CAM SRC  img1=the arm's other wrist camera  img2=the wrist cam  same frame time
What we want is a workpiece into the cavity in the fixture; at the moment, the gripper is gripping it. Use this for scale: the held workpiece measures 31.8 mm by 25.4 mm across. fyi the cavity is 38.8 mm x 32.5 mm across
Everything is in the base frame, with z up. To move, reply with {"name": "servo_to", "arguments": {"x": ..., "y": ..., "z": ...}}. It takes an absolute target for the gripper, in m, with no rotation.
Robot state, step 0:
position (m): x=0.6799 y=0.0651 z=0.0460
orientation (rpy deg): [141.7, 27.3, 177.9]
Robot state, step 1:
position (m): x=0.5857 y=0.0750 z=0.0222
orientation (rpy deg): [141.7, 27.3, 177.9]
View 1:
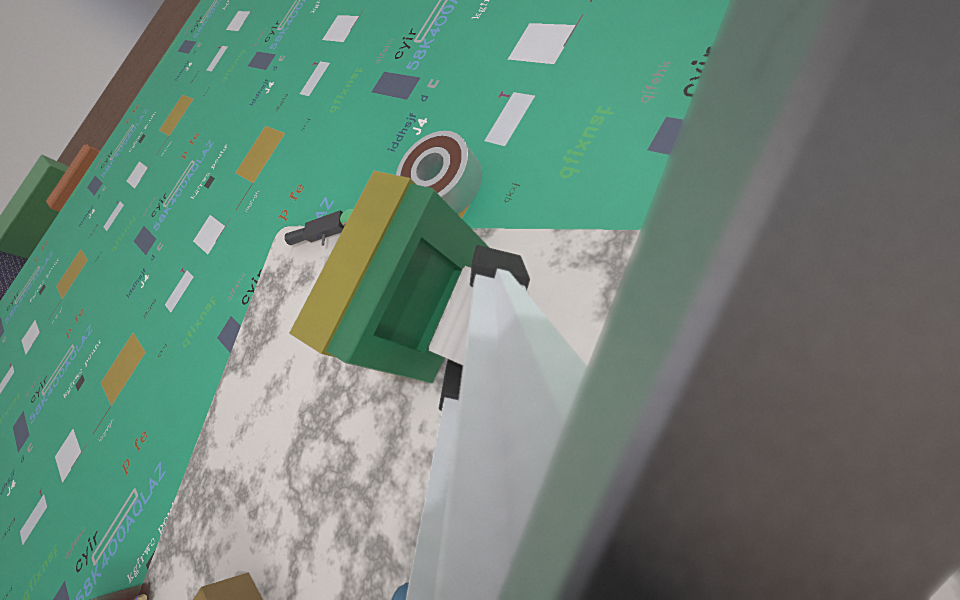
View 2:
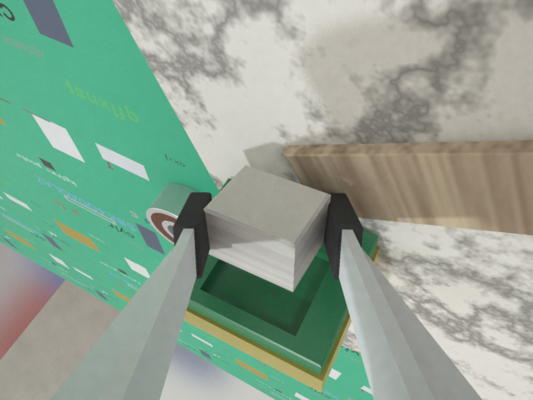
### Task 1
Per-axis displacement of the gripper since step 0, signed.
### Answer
x=-0.0942 y=0.0099 z=-0.0238
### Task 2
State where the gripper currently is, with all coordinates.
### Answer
x=0.5857 y=0.0750 z=0.0222
